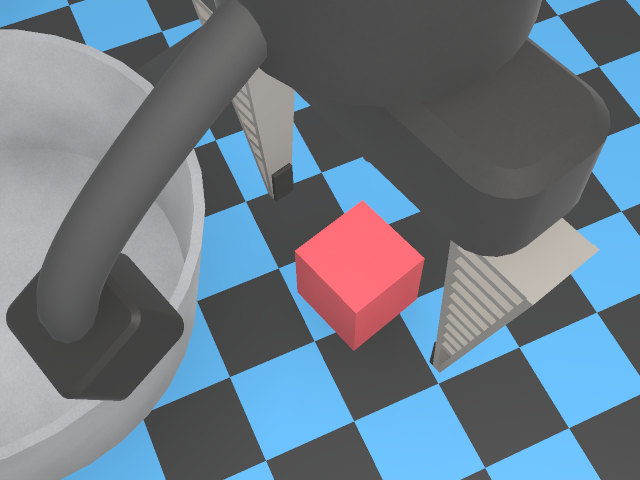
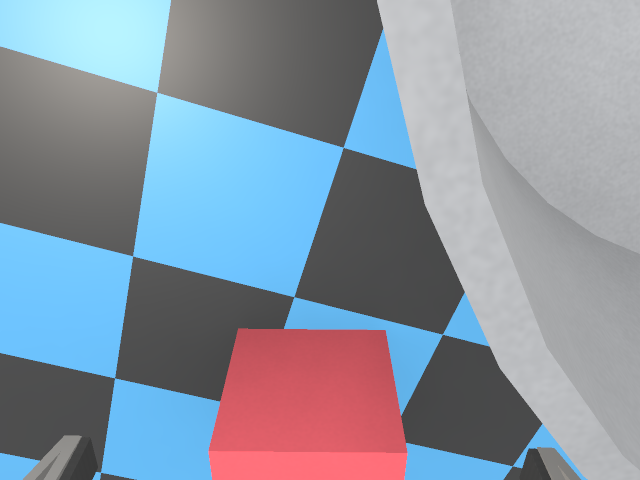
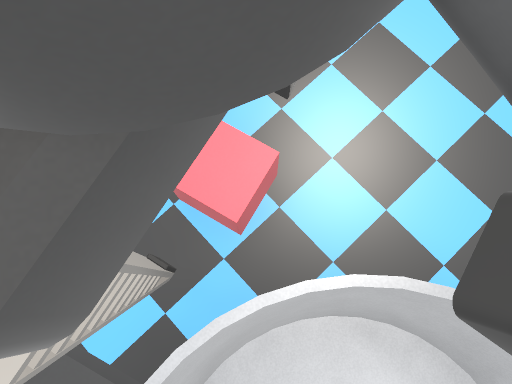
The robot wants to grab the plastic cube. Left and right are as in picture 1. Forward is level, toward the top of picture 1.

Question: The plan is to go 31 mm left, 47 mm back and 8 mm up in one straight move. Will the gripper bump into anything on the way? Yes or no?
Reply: Yes
